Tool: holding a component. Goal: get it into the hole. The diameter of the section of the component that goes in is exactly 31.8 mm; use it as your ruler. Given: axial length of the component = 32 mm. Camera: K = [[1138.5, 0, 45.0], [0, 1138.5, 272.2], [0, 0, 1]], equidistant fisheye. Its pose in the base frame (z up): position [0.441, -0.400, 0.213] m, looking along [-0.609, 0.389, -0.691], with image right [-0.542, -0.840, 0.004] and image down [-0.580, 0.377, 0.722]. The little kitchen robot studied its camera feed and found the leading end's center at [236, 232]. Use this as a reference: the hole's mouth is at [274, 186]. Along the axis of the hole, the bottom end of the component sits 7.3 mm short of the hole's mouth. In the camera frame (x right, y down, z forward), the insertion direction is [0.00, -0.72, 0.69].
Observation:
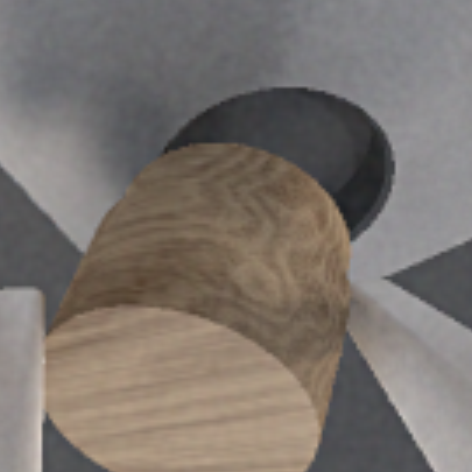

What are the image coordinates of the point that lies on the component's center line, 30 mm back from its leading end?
[177, 399]
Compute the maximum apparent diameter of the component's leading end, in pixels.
222 px
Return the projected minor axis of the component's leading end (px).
160 px
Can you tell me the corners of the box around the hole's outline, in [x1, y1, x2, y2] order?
[159, 93, 387, 267]
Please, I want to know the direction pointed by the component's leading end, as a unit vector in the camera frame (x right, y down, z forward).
[0.34, -0.68, 0.65]
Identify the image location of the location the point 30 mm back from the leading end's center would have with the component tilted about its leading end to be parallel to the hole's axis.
[266, 411]
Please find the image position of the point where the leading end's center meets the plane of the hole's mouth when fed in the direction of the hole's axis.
[230, 195]
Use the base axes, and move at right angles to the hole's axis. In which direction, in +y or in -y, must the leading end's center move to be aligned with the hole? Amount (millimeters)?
-y, 6.0 mm
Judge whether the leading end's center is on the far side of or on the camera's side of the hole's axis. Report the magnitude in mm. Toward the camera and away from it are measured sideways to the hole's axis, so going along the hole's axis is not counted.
far side, 0.2 mm
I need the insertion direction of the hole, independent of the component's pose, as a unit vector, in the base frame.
[0.00, 0.00, -1.00]
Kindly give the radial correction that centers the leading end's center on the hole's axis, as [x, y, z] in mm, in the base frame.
[-1.7, -6.0, 0.0]
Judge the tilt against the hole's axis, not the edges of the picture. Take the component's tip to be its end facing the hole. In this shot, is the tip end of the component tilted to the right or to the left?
It's tilted to the right.
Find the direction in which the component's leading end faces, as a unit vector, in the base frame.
[-0.19, -0.29, -0.94]
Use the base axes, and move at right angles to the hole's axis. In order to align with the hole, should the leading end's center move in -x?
yes
